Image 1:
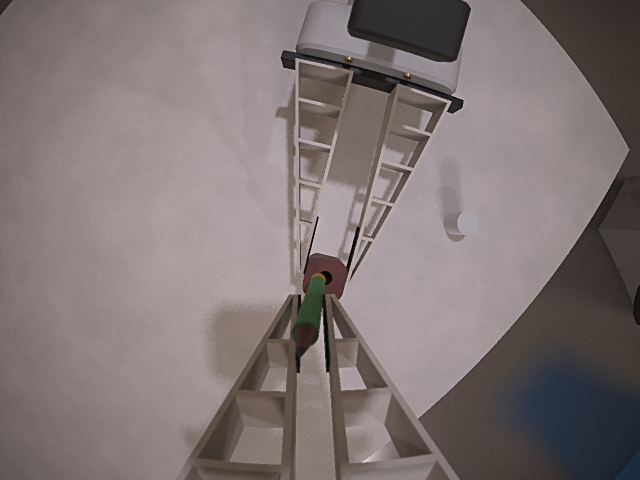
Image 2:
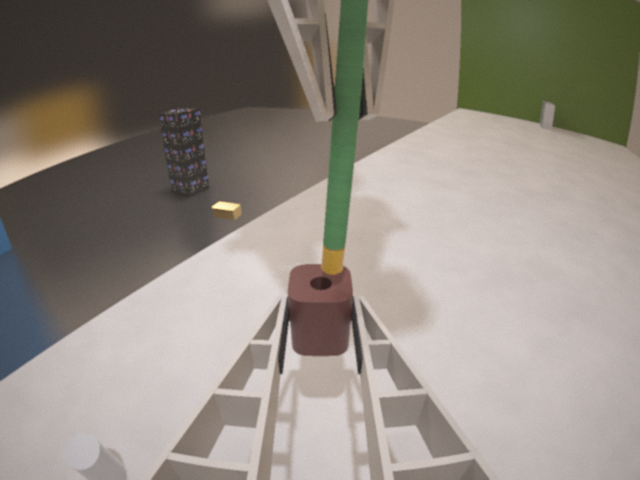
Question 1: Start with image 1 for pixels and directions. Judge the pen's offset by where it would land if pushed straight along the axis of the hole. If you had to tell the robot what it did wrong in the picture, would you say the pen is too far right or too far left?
I'd say it's too far left.
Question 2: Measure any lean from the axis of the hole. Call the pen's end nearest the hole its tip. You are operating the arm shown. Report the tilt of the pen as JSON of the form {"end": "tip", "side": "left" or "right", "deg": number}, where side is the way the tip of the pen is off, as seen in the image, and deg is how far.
{"end": "tip", "side": "right", "deg": 4}
